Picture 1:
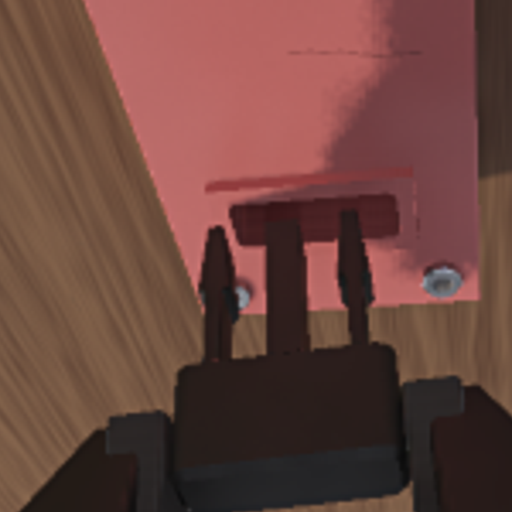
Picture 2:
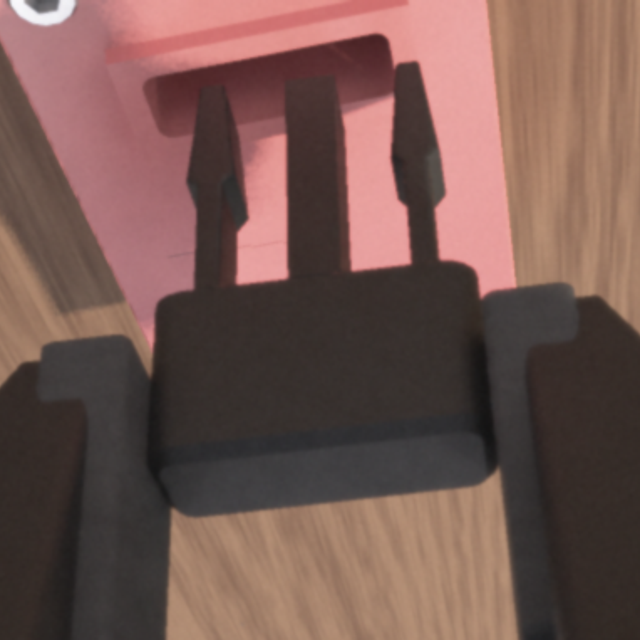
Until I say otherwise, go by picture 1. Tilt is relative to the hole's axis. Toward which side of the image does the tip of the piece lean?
Left
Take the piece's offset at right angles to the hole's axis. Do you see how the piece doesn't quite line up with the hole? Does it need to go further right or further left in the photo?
It needs to go further right.
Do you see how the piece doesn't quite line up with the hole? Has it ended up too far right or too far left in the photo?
It's ended up too far left.
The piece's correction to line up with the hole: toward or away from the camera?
Toward
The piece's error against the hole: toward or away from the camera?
Away
